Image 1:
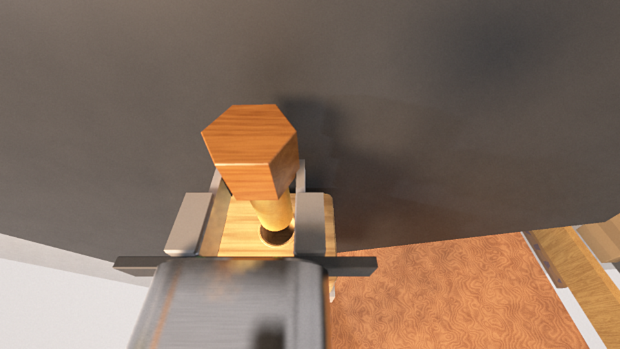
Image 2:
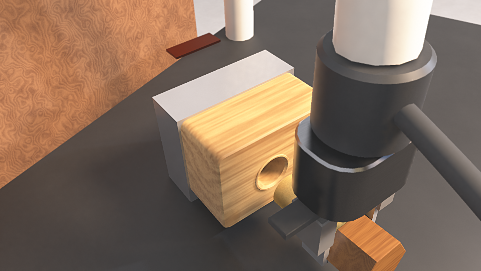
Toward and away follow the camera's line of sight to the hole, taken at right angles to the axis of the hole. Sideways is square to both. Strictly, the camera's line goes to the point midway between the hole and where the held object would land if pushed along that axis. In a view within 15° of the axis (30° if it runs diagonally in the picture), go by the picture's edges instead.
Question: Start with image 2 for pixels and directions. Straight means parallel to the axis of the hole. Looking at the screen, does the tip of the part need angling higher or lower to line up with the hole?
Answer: Higher
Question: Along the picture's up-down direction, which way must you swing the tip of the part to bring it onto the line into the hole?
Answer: Upward
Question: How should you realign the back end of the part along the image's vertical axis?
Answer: Tilt it down
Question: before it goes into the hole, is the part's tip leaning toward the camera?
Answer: no
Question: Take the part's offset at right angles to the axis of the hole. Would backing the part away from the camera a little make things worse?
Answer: Yes
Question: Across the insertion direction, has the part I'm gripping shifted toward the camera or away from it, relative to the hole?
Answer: It has shifted away from the camera.
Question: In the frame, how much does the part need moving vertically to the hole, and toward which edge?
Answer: 2.4 mm, toward the top edge
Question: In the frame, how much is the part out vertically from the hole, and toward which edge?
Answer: 2.4 mm, toward the bottom edge
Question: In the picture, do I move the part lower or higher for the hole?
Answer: Move it higher in the picture.
